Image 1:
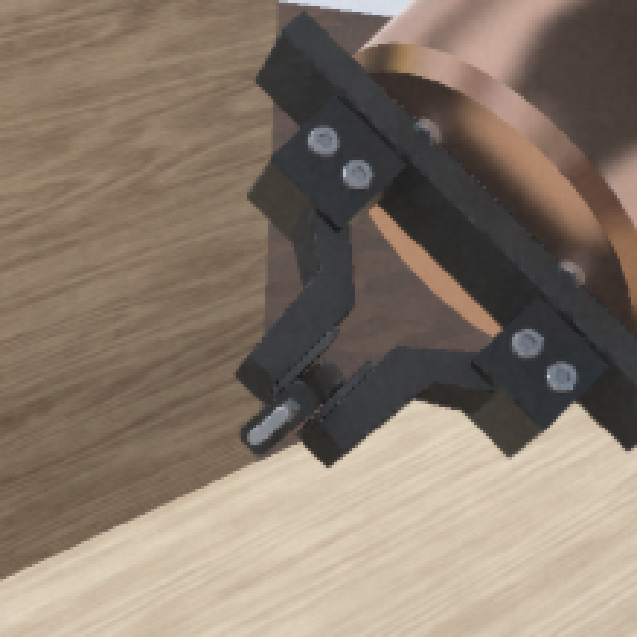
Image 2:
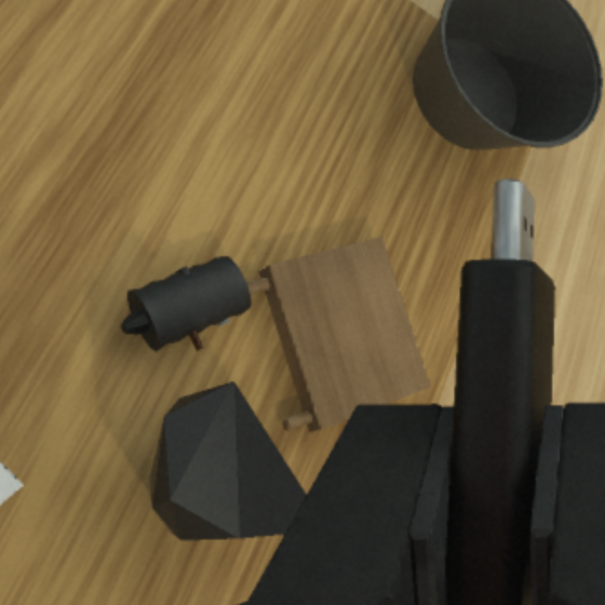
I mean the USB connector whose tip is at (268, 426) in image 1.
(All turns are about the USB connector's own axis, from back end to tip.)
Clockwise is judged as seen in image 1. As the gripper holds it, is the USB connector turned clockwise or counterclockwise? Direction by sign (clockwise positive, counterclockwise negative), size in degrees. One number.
+4
